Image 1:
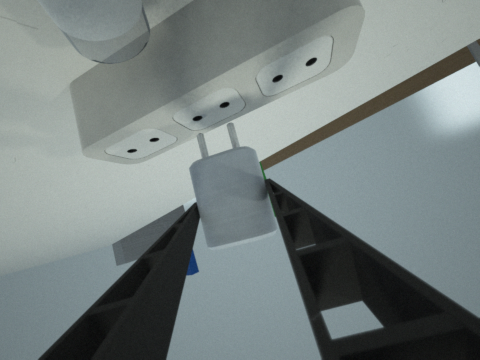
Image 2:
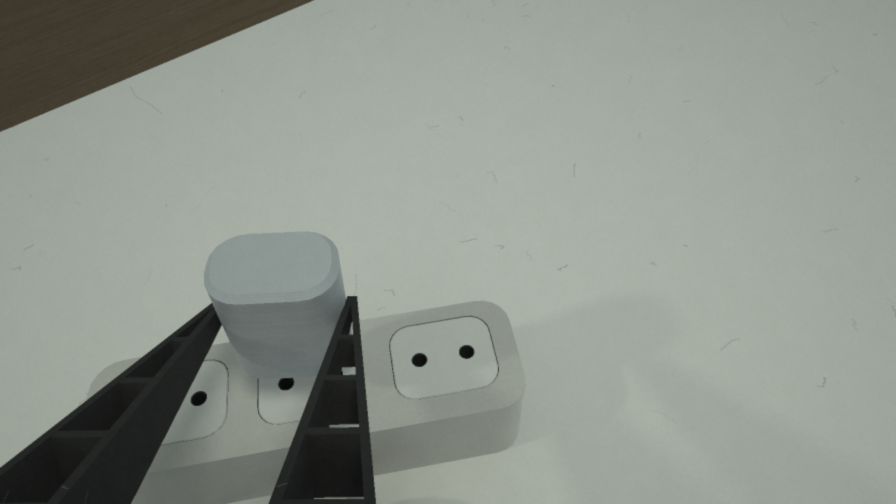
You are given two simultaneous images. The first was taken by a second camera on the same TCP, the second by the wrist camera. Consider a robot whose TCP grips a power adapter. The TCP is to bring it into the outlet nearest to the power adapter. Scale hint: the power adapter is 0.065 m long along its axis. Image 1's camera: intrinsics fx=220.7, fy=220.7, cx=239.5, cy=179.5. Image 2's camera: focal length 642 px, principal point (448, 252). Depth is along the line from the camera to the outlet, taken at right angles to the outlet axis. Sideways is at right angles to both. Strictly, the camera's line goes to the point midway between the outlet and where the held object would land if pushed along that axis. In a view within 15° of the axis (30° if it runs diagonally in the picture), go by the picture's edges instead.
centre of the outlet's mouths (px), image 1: (211, 112)
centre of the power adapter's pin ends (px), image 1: (214, 129)
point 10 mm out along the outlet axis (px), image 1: (215, 126)
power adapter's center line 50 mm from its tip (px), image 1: (236, 213)
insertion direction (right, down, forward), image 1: [-0.31, -0.93, 0.18]
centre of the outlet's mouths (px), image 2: (310, 378)
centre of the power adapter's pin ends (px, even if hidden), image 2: (303, 371)
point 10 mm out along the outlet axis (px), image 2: (305, 366)
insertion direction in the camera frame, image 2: [0.03, 0.61, 0.79]
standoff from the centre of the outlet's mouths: 12.9 mm
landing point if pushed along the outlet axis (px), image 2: (311, 386)
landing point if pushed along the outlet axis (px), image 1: (208, 110)
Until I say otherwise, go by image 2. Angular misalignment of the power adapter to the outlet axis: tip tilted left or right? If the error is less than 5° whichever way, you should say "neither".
neither
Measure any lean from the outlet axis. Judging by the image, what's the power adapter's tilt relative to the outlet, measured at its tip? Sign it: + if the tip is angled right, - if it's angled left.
-3.8°
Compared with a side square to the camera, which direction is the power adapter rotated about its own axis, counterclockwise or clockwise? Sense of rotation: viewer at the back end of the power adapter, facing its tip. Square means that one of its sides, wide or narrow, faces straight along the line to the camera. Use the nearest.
clockwise
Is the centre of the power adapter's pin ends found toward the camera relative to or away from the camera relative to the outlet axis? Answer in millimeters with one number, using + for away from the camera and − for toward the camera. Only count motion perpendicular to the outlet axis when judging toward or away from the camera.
-3.2
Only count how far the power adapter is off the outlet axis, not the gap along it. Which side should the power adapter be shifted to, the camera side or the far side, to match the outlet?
The far side, 3.2 mm.
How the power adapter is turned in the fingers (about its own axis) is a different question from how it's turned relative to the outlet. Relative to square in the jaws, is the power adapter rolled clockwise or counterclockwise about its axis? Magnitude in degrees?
counterclockwise, 4.4°
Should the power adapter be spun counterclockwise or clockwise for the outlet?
Counterclockwise
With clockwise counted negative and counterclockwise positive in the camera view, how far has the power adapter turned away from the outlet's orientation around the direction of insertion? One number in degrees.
-5.3°
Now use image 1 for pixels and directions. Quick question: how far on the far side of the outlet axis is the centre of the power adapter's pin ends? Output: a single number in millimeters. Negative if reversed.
-3.2
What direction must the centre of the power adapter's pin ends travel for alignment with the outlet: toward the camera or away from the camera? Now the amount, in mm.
away, 3.2 mm
